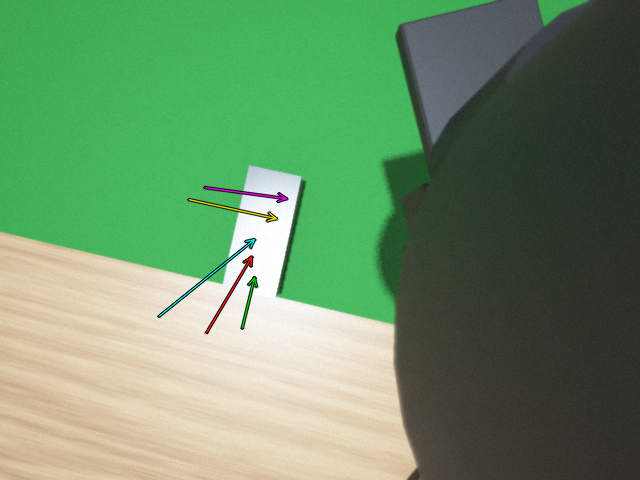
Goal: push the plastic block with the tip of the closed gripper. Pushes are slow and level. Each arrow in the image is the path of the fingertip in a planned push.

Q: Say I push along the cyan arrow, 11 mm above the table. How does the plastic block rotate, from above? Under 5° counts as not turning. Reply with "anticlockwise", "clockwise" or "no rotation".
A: anticlockwise
